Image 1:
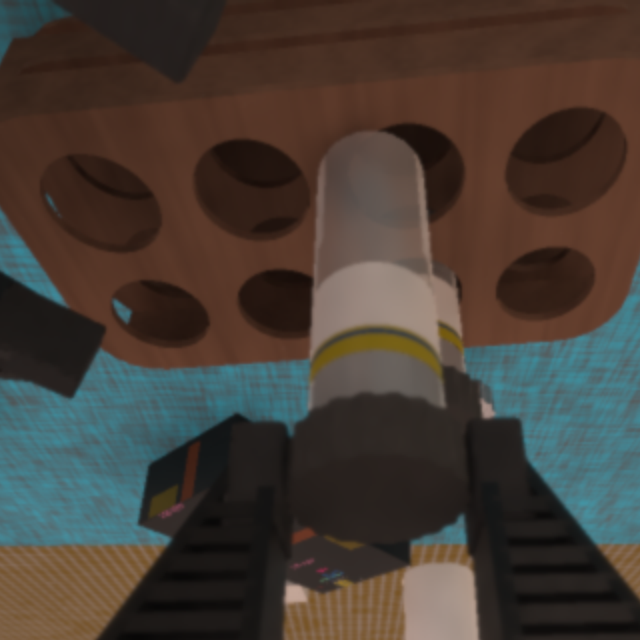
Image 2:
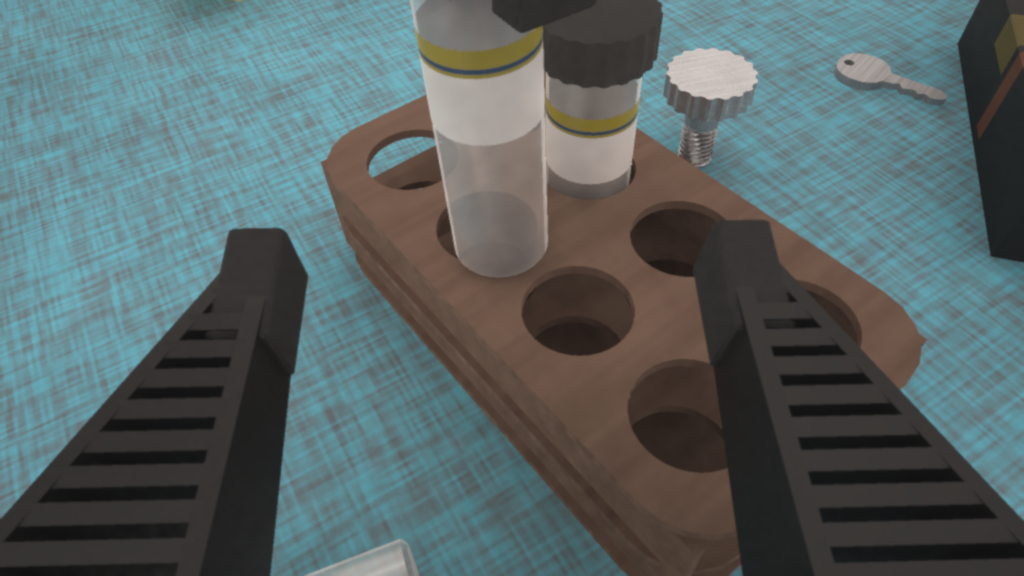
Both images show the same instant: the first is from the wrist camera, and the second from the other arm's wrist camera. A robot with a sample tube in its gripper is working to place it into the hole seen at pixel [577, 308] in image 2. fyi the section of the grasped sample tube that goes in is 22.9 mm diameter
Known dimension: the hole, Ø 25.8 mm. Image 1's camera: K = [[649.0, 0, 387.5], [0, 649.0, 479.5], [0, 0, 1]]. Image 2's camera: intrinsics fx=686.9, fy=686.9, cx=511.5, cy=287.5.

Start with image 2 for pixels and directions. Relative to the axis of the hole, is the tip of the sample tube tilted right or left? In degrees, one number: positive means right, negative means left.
+1
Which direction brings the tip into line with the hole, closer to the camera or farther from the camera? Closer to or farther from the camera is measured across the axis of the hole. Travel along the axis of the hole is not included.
Closer
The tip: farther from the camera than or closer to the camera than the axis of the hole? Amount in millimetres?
Farther, 20.0 mm
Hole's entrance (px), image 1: [252, 193]
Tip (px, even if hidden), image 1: [370, 179]
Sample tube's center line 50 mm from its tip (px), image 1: [375, 350]
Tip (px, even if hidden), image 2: [501, 244]
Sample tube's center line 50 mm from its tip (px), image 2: [483, 66]
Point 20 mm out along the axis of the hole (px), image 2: [581, 249]
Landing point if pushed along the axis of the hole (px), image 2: [501, 245]
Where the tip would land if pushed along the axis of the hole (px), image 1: [370, 178]
